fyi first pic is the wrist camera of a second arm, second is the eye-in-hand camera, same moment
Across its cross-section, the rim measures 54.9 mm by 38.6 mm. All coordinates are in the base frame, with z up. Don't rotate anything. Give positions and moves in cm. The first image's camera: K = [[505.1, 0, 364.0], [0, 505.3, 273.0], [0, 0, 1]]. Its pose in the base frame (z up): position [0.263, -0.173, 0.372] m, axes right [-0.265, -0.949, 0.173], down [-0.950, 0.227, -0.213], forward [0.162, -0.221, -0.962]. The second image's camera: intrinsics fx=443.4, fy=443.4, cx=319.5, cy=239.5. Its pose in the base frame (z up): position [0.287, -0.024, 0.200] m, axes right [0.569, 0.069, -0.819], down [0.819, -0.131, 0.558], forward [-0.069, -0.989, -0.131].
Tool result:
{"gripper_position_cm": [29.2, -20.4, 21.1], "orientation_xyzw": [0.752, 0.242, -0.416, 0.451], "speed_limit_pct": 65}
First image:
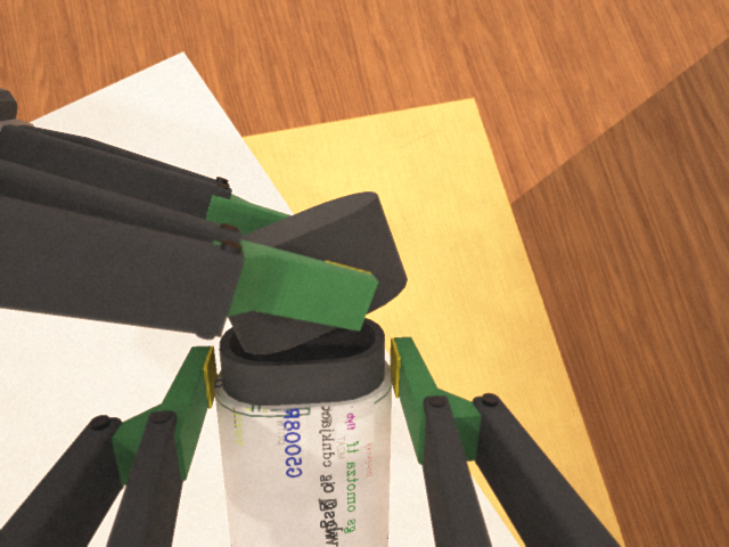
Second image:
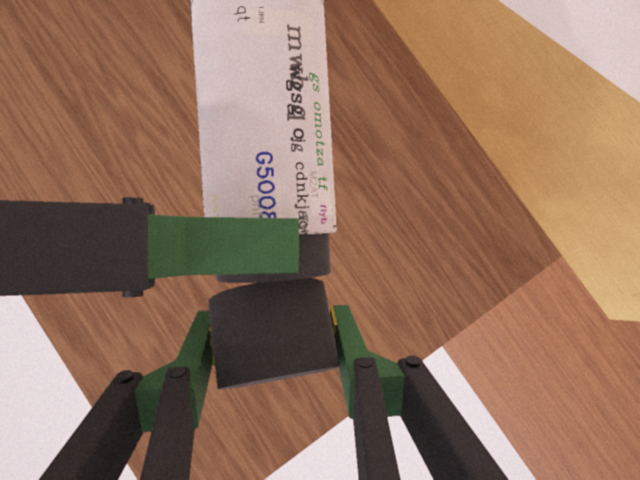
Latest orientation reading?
[0.752, 0.242, -0.416, 0.451]
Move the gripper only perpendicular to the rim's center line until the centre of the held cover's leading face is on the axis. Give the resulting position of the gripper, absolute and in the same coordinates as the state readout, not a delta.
[29.4, -19.7, 21.0]
